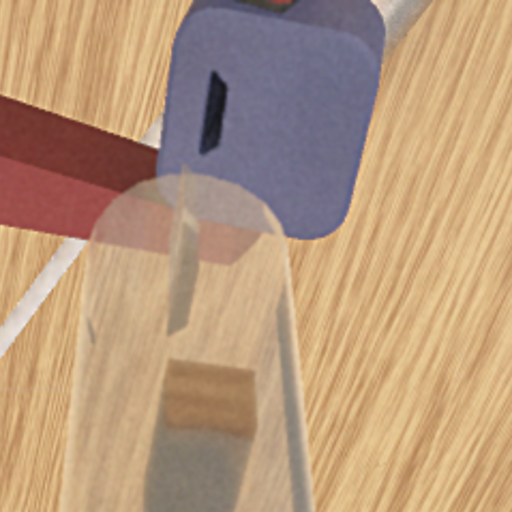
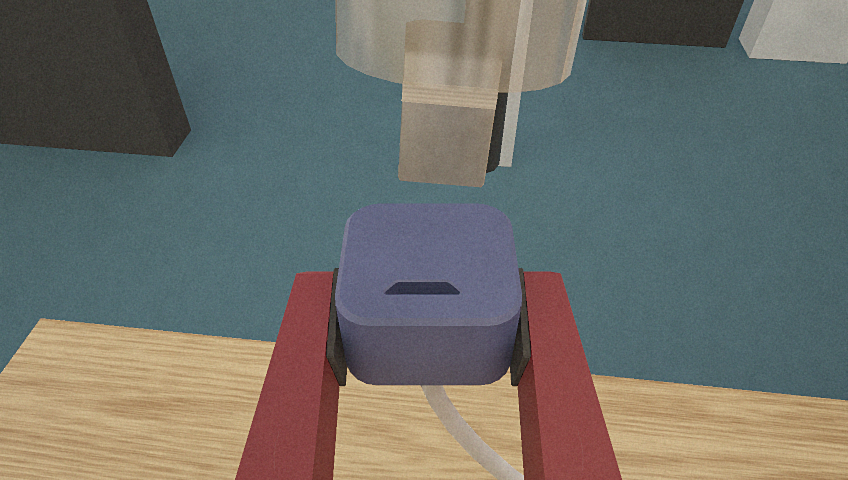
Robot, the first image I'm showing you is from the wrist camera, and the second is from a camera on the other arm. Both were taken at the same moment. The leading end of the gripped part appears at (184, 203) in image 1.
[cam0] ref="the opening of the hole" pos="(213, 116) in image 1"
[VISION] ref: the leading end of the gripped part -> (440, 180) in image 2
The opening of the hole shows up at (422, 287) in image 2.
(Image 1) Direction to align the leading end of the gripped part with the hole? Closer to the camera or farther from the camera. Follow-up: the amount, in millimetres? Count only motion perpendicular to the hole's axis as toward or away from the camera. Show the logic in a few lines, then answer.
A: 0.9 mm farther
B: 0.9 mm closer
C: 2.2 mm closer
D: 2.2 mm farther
Image 1: leading end at (184, 203), hole at (213, 116)
Image 2: leading end at (440, 180), hole at (422, 287)
Let g be the gap along the axis, d the offset away from image 1's camera, and s the offset to the right in image 1
s ≈ 0.4 mm
In image 1 it looks 9.9 mm out along the axis: 0.39 g + 0.92 d = 9.9
In image 2 it looks 12.8 mm out along the axis: 0.64 g - 0.17 d + 0.75 s = 12.8
Solving: g = 20.1 mm, d = 2.2 mm
Answer: C

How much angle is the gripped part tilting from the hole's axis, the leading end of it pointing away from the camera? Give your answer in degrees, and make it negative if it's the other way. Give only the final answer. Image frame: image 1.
-2

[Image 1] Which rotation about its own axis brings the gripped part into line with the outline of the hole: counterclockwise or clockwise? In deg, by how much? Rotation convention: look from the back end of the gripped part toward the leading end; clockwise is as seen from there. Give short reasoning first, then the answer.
Across its leading end, its midline runs from (176, 202) to (191, 204)
Matched to the hole, that would run from (176, 202) to (192, 204)
So it's rolled about 2° clockwise
Answer: counterclockwise, 2°

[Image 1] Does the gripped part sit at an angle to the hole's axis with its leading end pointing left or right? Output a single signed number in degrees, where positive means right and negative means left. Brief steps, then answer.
Leading end at (184, 203)
30 mm back along its center line: (183, 368)
If it were straight, that would be at (131, 340)
The difference has a component of 59.1 px right
At about 10.48 px/mm, that's 59.1 / 10.48 = 5.6 mm
Its back end leans asin(5.6 / 30) = 11° that way, so its leading end points left
Answer: -11
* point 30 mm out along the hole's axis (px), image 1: (171, 223)
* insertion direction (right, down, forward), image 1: [0.17, -0.63, 0.76]
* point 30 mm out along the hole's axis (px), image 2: (420, 108)
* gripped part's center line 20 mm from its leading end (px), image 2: (458, 7)
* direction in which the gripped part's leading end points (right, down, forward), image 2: [-0.08, 0.81, 0.58]
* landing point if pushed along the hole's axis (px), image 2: (438, 287)
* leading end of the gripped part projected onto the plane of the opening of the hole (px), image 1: (210, 134)

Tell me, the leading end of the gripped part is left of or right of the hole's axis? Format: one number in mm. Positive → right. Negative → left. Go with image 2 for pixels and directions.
2.4
